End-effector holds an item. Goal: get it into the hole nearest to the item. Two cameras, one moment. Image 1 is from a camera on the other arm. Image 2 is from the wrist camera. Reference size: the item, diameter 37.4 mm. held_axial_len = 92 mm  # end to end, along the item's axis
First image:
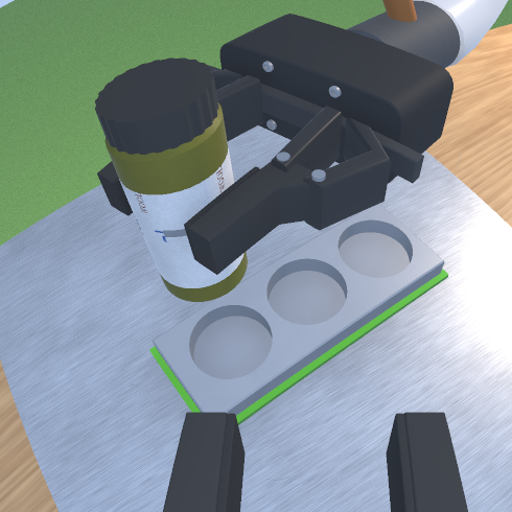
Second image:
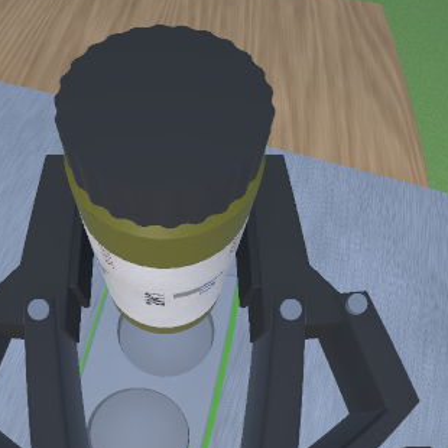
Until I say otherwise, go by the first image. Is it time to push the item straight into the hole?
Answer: Yes. It's lined up and straight, so push it straight in.
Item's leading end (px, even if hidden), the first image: (205, 268)
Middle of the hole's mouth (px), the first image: (230, 340)
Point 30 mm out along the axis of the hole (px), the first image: (221, 312)
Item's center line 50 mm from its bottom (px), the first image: (180, 185)
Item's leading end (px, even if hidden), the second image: (164, 281)
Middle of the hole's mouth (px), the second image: (165, 329)
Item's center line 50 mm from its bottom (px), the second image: (164, 215)
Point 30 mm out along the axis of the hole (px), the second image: (166, 315)
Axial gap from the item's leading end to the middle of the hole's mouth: 69 mm
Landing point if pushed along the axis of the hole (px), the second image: (164, 325)
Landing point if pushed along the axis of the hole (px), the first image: (228, 343)
